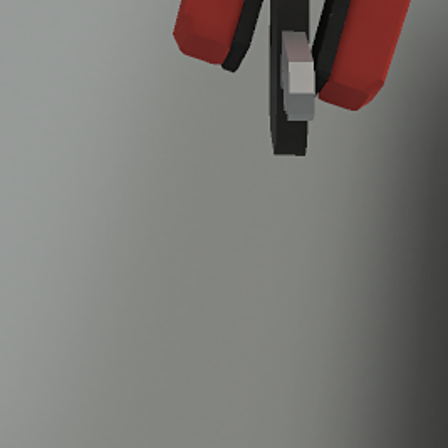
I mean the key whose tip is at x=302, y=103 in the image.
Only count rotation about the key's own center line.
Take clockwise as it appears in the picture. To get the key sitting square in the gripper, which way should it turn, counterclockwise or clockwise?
Clockwise

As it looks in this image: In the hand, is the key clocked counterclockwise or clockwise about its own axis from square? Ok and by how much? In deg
18° counterclockwise

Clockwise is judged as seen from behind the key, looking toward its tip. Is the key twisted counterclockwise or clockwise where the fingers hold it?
Clockwise
